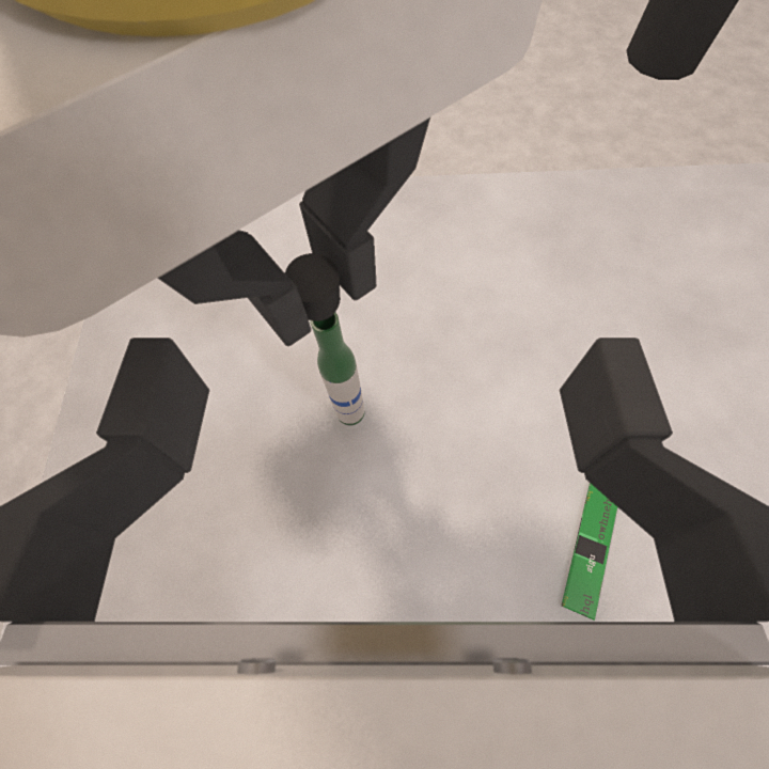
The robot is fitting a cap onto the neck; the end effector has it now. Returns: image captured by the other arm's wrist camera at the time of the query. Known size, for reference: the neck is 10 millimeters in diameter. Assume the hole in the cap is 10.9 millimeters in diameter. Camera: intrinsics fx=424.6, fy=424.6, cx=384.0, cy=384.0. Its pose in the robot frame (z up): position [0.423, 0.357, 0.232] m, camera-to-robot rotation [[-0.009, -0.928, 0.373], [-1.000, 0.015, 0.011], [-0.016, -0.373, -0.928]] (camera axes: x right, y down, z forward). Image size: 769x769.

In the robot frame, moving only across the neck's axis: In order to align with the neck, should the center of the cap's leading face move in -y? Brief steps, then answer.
Move right ≈ 0.8 mm, along [0.28, -0.96, 0.00]
Move away from the camera ≈ 0.3 mm, along [0.96, 0.28, 0.00]
y: 0.8 × -0.96 + 0.3 × 0.28 = -0.7 mm
Answer: yes
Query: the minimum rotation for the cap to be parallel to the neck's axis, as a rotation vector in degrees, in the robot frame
[-5, 7, 0]
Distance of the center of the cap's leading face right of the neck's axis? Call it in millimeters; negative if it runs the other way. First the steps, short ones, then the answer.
Lower end at [315, 298], neck at [324, 319]
Gap along the axis ≈ 14.0 mm
Pushed straight on, it lands at [322, 321]
Its miss has a component of 2.2 px left
Scale that way ≈ 2.88 px/mm
Offset = 2.2 / 2.88 = 0.8 mm
Answer: -0.8
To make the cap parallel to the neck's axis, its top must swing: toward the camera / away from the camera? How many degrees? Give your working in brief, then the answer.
If it were straight, the cap would be seen about 35° from end-on
It's seen about 26° from end-on
Its top leans 35 - 26 = 9° toward the camera, so its lower end points away from the camera
Answer: away, 9°
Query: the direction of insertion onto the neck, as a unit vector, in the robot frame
[0.00, 0.00, -1.00]
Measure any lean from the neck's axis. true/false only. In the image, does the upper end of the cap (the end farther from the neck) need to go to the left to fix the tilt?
true
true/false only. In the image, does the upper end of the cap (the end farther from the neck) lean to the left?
false
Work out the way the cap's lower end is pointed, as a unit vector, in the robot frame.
[0.13, 0.09, -0.99]
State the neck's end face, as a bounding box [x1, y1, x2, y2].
[310, 307, 338, 332]
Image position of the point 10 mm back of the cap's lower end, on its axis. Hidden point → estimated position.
[312, 283]
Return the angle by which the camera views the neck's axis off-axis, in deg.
32°
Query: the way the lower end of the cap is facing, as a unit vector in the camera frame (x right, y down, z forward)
[-0.07, 0.25, 0.96]
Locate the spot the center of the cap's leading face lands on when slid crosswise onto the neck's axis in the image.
[317, 297]
